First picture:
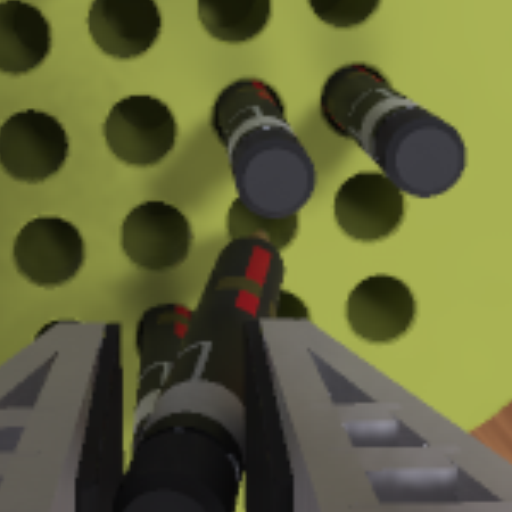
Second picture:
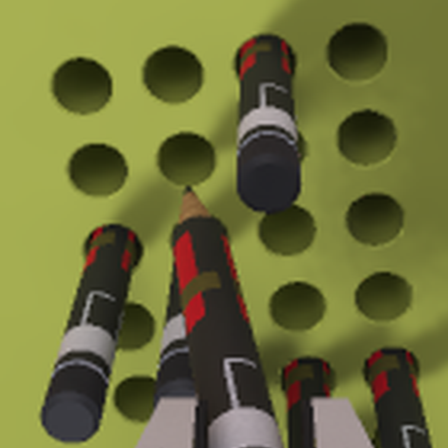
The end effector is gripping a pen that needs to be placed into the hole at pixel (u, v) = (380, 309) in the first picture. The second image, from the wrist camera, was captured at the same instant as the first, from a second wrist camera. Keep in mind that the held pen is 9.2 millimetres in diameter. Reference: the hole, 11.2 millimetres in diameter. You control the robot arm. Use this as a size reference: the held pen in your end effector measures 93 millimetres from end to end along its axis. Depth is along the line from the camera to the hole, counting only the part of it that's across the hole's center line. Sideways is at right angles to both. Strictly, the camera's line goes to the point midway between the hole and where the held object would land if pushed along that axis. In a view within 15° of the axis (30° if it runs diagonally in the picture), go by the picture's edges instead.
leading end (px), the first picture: (262, 231)
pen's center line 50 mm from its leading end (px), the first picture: (227, 341)
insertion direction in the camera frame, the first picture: [-0.02, -0.17, 0.98]
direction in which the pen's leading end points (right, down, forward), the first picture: [0.13, -0.18, 0.98]
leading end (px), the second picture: (187, 187)
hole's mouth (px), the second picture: (82, 87)
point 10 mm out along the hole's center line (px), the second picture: (73, 106)
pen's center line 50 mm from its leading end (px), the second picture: (219, 335)
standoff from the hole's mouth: 10.0 mm
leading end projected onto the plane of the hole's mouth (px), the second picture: (190, 165)
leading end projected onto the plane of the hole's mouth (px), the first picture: (257, 216)
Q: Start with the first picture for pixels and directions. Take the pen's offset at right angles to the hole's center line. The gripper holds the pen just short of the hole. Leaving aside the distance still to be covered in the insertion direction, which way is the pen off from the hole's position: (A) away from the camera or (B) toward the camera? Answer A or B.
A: B
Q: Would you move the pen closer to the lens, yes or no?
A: No
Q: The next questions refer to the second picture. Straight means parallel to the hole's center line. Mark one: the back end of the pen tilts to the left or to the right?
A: right
